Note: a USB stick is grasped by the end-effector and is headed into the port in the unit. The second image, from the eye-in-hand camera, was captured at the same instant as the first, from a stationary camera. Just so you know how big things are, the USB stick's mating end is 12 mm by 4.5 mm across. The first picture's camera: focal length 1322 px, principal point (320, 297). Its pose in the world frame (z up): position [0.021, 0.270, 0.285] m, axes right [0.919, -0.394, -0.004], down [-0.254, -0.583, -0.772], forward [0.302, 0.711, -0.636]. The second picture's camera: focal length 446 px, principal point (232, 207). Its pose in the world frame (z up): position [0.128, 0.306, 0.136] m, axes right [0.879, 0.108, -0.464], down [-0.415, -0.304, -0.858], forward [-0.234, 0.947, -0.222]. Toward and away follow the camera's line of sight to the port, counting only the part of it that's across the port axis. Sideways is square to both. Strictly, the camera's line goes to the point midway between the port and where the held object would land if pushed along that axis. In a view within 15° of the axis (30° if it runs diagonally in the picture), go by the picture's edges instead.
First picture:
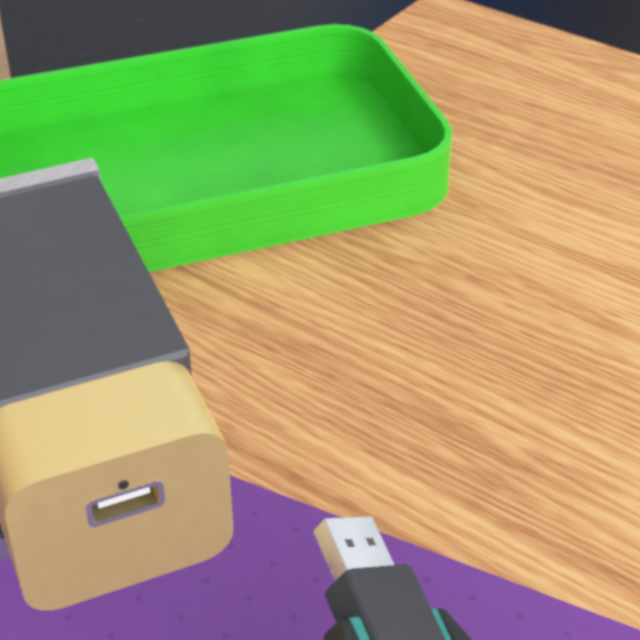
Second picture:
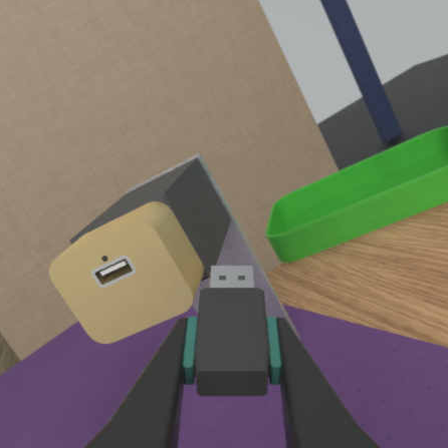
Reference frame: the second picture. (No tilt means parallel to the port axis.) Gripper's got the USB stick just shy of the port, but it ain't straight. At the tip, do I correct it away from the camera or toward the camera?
Away
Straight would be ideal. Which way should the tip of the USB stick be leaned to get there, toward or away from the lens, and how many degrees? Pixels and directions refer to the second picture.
Away from the lens, 9°
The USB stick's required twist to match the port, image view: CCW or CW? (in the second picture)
CCW
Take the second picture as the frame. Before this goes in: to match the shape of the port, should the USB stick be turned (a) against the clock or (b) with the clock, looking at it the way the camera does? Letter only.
a
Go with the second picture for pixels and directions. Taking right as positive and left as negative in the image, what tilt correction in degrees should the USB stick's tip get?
11°
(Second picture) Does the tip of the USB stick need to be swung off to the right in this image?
Yes.
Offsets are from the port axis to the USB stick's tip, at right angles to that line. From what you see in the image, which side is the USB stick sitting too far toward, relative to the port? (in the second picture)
The right
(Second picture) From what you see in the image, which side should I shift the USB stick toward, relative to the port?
The left
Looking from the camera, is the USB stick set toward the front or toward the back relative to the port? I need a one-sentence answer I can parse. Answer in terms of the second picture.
It is set toward the front.
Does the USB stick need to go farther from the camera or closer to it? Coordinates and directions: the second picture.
Farther from the camera, by 25 mm.
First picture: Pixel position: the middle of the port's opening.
(126, 503)
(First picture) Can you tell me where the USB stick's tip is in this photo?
(342, 523)
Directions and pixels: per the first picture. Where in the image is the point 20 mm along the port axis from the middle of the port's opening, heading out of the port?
(159, 585)
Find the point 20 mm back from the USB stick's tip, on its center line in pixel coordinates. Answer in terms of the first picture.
(384, 616)
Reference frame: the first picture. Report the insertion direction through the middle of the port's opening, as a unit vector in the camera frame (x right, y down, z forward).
[-0.39, -0.58, 0.71]
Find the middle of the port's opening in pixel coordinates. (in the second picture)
(113, 271)
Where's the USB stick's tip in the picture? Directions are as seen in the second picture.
(232, 271)
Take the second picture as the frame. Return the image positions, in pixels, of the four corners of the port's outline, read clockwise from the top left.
(94, 272), (125, 258), (133, 270), (102, 285)
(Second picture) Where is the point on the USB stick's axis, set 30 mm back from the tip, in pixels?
(232, 353)
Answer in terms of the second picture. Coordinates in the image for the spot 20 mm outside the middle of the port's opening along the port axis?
(88, 303)
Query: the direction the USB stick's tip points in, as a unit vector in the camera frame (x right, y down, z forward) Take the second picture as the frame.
[0.00, -0.51, 0.86]
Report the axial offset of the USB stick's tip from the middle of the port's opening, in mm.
10 mm
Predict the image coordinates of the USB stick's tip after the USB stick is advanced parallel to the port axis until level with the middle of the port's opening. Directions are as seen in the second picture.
(235, 256)
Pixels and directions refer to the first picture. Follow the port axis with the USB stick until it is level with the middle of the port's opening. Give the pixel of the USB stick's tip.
(321, 486)
